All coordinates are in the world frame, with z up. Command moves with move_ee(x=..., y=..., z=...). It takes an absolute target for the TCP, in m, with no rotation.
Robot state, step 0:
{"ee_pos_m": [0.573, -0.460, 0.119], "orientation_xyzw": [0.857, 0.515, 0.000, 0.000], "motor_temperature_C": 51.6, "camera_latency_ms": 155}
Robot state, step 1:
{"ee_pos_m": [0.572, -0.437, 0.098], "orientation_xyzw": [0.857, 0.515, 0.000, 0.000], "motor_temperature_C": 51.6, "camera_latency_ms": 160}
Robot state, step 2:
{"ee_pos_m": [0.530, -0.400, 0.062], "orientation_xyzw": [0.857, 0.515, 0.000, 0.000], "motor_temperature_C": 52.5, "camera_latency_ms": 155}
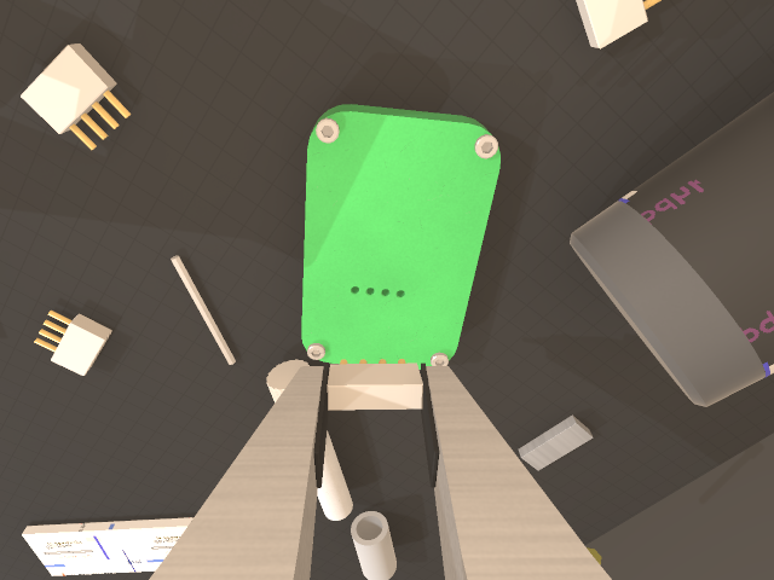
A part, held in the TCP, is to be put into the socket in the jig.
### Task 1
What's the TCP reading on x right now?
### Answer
0.530 m
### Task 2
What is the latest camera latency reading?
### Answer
155 ms
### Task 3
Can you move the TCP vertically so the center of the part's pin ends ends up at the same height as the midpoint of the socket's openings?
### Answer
move_ee(x=0.530, y=-0.400, z=0.023)
